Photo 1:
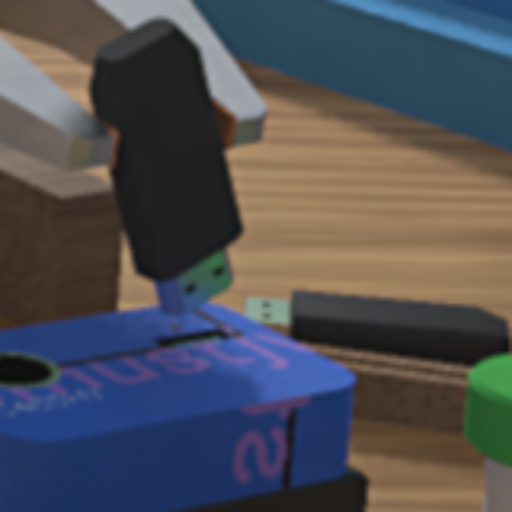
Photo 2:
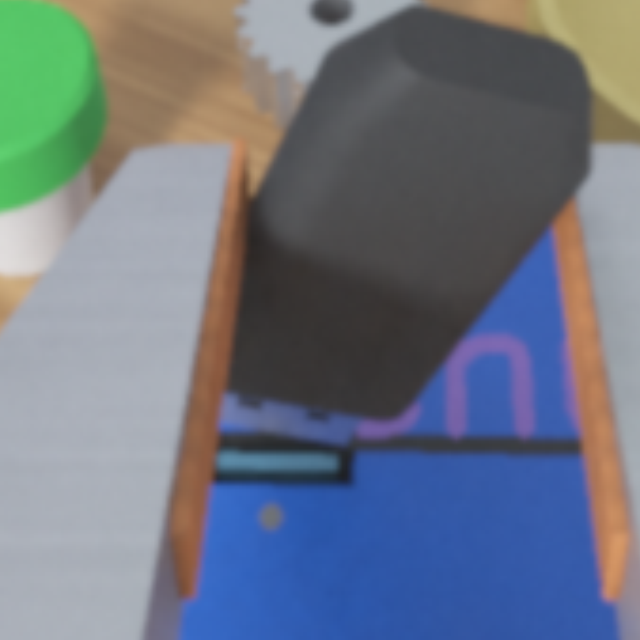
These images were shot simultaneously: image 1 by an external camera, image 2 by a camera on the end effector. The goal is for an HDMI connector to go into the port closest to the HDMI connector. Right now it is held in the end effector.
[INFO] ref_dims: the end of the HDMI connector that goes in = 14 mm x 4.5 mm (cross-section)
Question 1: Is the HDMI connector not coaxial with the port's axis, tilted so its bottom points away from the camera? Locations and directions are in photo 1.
yes
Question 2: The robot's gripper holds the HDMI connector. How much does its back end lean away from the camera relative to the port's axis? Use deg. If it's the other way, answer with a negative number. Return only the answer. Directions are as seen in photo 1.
-14
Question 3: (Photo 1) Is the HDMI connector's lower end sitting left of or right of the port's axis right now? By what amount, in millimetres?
right, 0.7 mm
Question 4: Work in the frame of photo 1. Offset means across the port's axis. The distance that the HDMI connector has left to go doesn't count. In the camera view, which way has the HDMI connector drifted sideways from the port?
To the right
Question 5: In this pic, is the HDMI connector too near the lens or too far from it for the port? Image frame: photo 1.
Too near
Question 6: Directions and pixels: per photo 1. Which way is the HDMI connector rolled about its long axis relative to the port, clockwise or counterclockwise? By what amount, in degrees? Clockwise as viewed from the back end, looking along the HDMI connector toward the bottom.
counterclockwise, 1°
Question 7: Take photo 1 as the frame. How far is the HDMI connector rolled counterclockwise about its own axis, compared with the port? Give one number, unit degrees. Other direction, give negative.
+1
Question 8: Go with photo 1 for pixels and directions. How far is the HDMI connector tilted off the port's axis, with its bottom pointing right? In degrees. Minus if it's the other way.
+16
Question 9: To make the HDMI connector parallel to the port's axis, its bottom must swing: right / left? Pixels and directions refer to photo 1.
left
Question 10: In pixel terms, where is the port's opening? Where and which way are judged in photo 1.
(194, 338)
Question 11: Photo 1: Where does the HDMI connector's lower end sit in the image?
(201, 297)
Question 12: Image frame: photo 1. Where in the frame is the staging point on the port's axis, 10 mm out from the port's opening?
(198, 282)
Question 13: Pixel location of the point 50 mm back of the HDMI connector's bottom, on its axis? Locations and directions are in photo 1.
(136, 39)
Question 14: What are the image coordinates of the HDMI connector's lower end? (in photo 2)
(271, 407)
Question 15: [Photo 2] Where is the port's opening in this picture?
(277, 457)
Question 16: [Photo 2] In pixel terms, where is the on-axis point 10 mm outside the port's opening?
(269, 405)
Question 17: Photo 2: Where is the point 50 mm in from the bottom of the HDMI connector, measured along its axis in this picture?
(492, 59)
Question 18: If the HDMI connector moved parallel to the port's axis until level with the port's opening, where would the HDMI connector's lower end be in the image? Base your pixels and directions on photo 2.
(277, 447)
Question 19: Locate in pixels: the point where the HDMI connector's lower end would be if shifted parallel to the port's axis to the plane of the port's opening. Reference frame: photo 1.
(198, 340)
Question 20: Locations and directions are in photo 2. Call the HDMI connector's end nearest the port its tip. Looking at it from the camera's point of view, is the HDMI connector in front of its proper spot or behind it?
behind
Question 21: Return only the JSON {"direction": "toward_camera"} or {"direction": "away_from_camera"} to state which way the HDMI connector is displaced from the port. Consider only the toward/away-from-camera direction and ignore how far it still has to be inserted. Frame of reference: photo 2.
{"direction": "away_from_camera"}
